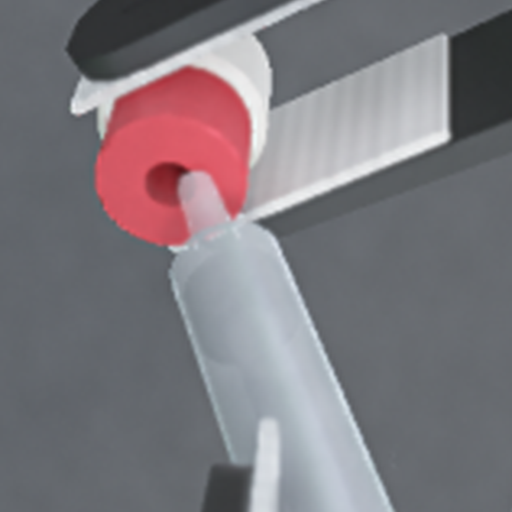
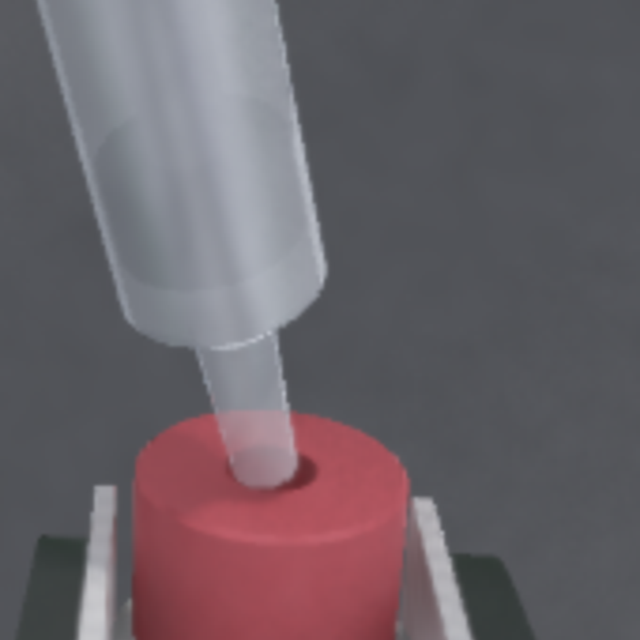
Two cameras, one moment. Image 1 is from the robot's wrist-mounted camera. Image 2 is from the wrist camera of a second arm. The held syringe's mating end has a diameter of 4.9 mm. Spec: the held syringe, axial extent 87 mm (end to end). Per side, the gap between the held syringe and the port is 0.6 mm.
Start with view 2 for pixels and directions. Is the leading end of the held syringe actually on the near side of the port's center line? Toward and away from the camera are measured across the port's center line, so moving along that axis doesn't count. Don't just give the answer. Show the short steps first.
View 2: leading end at (264, 466), port at (270, 468)
View 1: leading end at (195, 186), port at (170, 184)
Let g be the gap along the axis, d the offset away from view 2's camera, and s the offset to the right in view 2
s ≈ -0.4 mm
In view 2 it looks 0.1 mm out along the axis: 0.88 g + 0.48 d = 0.1
In view 1 it looks 2.7 mm across the axis (right is positive): -0.8 d - 0.6 s = 2.7
Solving: g = 1.8 mm, d = -3.1 mm
Answer: Yes

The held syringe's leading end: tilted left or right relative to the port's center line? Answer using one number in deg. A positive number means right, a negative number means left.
12

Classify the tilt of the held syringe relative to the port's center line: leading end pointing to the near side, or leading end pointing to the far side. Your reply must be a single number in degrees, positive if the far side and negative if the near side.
14
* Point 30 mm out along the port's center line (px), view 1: (138, 348)
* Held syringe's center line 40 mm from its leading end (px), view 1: (291, 438)
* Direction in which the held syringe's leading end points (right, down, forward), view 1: [-0.22, -0.64, 0.74]
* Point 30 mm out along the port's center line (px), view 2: (295, 12)
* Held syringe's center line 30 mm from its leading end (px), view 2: (168, 51)
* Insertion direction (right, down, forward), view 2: [0.02, 0.92, 0.39]
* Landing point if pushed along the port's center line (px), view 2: (263, 492)
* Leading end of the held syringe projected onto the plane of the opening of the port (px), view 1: (196, 177)
